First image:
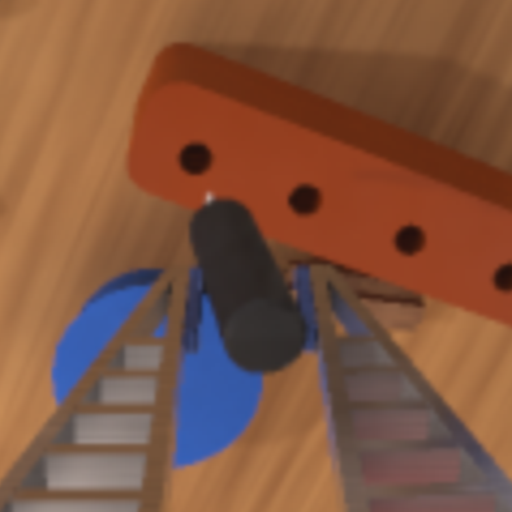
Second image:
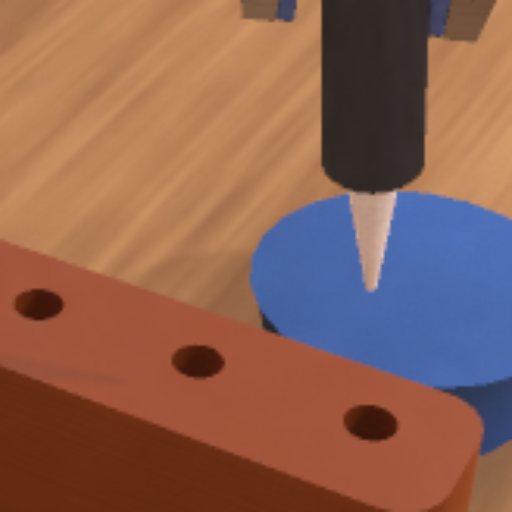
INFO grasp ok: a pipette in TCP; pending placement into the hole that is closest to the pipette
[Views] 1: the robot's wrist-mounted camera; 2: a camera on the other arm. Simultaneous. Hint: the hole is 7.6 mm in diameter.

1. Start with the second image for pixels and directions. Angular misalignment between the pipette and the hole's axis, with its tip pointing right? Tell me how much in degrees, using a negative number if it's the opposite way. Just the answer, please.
+6

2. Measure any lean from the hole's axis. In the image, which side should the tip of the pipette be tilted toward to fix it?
Left

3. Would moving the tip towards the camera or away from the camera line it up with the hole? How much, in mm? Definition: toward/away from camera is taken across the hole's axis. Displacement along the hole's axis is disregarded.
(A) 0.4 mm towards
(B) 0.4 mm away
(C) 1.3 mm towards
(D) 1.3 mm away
C

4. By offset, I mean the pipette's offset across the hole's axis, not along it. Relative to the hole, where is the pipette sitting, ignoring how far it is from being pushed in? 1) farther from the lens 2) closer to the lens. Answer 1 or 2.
1

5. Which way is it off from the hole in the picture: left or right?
Left
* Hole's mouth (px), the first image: (195, 158)
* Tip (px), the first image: (209, 197)
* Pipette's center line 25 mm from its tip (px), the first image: (226, 240)
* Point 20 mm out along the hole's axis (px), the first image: (196, 186)
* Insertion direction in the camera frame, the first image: [-0.12, -0.36, 0.92]
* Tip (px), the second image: (371, 287)
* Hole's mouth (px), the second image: (370, 422)
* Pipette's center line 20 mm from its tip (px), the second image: (373, 160)
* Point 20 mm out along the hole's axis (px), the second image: (388, 308)
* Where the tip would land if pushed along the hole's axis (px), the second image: (352, 413)
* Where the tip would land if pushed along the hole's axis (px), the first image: (206, 165)

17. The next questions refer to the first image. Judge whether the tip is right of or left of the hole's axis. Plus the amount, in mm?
2.3 mm right

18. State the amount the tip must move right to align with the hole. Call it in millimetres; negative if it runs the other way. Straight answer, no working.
-2.3
